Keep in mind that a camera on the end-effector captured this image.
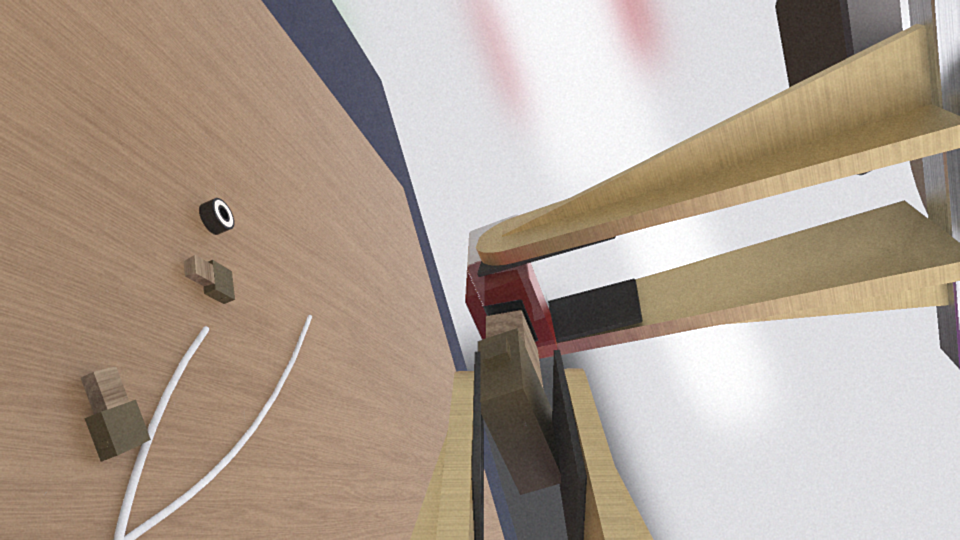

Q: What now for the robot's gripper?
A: It's lined up and straight, so slide it straight in.
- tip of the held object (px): x=512, y=334
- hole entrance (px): x=512, y=326
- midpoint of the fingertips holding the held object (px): x=517, y=394
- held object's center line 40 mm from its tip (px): x=520, y=433
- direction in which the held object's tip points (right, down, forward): [0.01, -0.42, 0.91]
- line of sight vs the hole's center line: 30.0°
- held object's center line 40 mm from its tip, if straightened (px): x=521, y=433
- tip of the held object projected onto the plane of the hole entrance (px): x=512, y=326
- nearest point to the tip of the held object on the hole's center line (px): x=512, y=333
